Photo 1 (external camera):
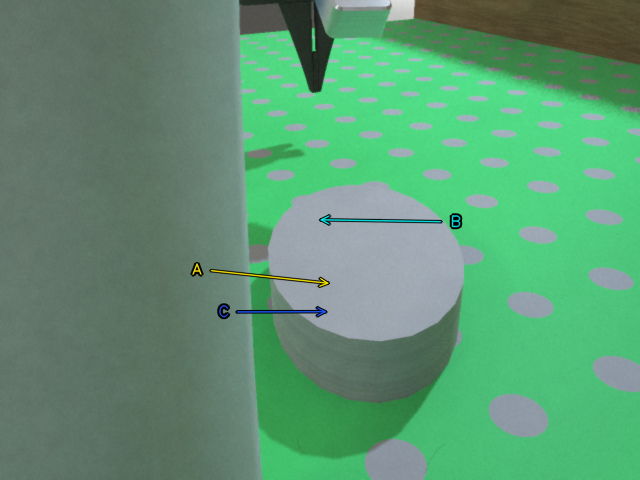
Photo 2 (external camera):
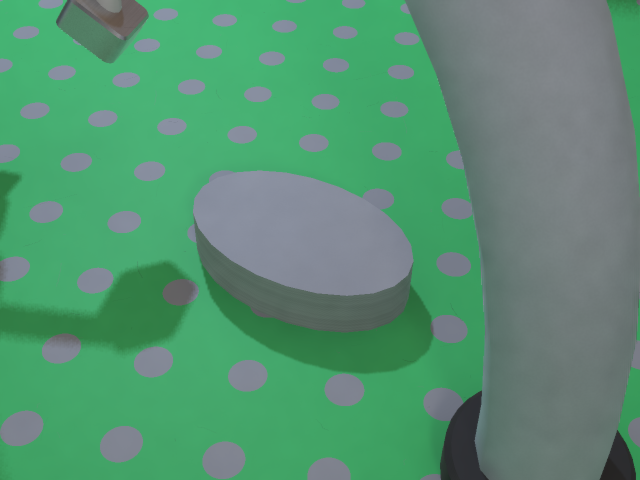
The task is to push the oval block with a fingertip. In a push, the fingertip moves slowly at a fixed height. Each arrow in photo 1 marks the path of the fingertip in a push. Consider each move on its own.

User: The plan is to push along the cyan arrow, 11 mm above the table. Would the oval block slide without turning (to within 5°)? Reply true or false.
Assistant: false

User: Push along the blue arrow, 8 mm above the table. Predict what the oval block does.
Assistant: It slides, and turns counterclockwise by about 20° (seen from above).
